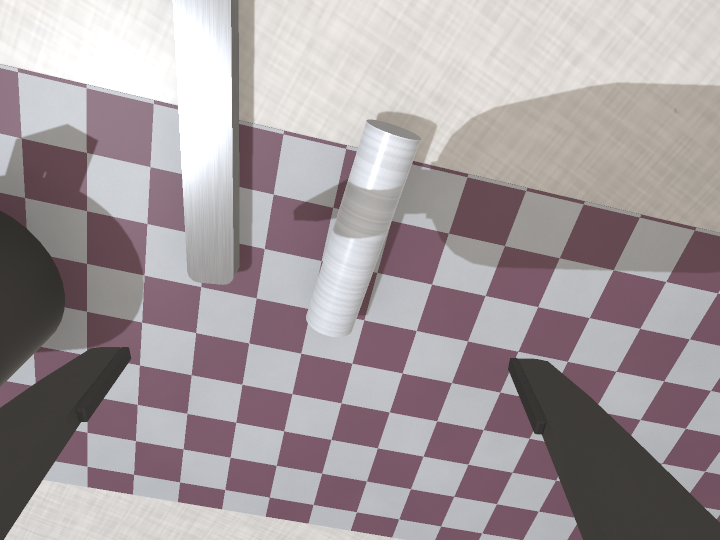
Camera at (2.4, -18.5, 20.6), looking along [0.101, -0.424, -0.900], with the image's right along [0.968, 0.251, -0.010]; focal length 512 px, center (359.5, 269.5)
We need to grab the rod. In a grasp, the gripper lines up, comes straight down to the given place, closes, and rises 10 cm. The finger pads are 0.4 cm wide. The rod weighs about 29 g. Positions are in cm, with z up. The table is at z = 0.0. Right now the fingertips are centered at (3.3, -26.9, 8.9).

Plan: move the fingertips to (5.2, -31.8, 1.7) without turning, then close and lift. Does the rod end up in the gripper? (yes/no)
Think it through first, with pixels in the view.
Open fingertips: (234, 355) and (468, 362)
Their height above the table: 1.7 cm
Way in: clear.
Between the pads: nothing. They close 1.1 cm to the side of it.
Answer: no
